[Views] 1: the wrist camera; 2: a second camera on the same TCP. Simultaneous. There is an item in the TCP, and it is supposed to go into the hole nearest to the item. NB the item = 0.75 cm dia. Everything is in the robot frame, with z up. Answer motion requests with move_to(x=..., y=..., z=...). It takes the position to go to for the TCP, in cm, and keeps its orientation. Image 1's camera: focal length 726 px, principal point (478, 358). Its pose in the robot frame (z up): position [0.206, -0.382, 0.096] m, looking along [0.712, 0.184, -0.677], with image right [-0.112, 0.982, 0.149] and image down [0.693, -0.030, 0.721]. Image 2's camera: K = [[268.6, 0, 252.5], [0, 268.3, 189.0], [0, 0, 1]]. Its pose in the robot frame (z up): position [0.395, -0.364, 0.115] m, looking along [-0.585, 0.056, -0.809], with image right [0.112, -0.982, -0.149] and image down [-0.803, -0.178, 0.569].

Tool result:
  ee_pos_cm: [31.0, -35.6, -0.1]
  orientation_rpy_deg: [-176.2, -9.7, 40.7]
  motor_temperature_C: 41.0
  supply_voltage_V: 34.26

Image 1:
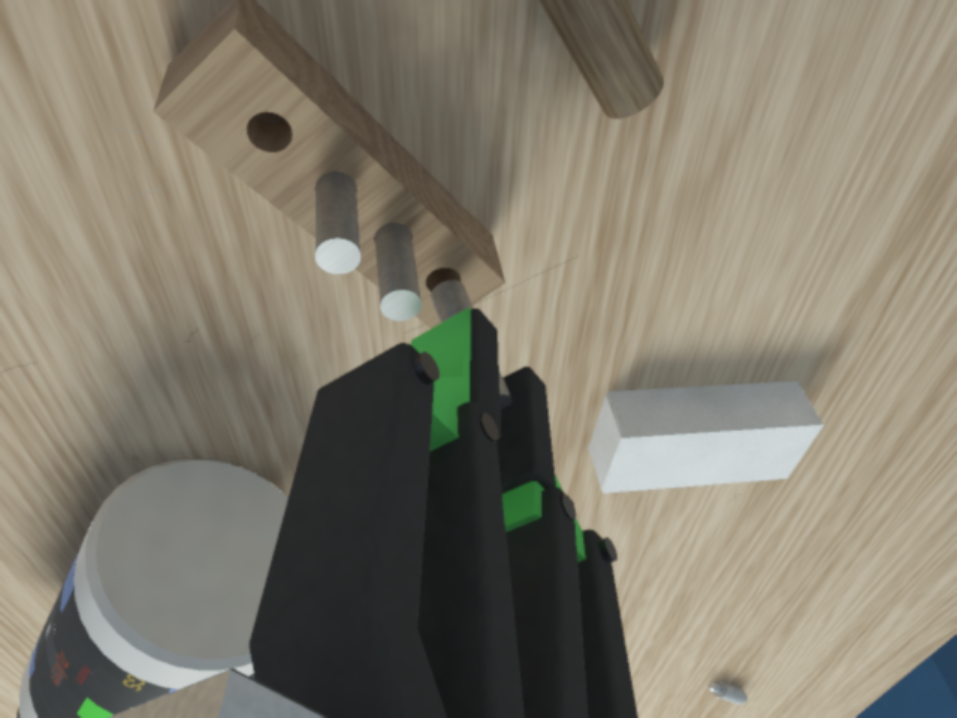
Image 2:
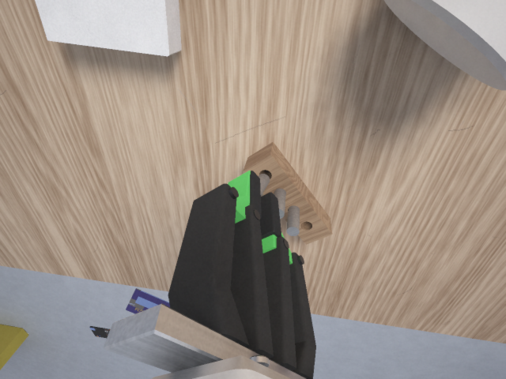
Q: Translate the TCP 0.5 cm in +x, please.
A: move_to(x=31.5, y=-35.6, z=-0.1)
